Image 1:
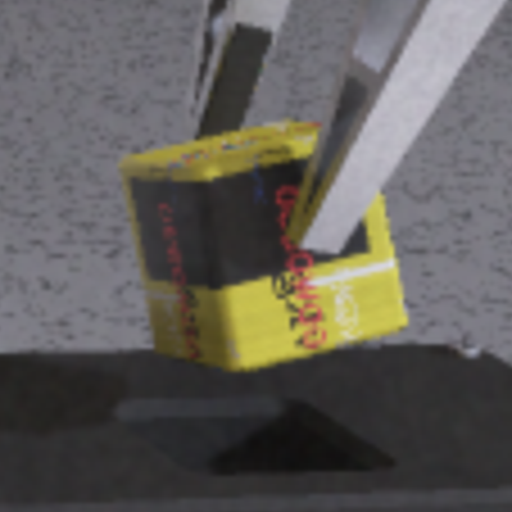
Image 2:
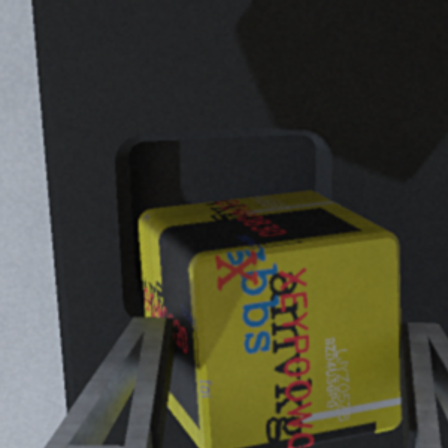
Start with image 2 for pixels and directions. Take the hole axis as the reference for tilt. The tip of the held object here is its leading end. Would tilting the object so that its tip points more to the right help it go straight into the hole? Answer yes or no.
yes
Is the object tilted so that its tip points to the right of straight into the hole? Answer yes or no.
no
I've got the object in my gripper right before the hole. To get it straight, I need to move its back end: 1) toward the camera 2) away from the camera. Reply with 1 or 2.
2
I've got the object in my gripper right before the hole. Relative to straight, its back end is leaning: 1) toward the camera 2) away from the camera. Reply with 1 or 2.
1
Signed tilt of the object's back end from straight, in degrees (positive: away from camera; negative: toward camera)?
-10°
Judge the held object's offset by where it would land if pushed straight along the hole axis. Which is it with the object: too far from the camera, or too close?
Too far from the camera, 2.7 mm.
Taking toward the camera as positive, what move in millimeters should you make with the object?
2.7 mm
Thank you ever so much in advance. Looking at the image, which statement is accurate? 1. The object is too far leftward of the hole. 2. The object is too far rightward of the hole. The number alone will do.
1
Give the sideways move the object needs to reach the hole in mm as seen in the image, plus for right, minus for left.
+0.6 mm
